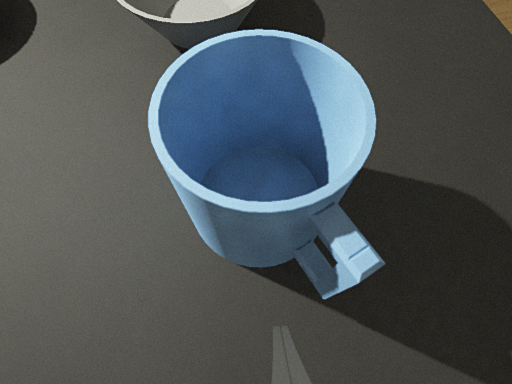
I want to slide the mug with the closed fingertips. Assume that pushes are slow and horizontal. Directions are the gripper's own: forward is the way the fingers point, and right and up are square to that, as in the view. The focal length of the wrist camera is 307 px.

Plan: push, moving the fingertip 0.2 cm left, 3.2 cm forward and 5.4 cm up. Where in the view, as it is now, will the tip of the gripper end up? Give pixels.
(266, 186)

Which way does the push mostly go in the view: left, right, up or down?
up

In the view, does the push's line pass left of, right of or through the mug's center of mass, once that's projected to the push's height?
Through it

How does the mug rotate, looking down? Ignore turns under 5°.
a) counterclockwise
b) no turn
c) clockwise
b

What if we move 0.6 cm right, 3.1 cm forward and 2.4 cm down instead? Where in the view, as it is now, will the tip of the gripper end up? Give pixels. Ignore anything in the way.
(286, 347)

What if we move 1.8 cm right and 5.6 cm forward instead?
(301, 278)

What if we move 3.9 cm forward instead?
(272, 292)

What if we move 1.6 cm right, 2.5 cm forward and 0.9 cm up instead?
(308, 285)
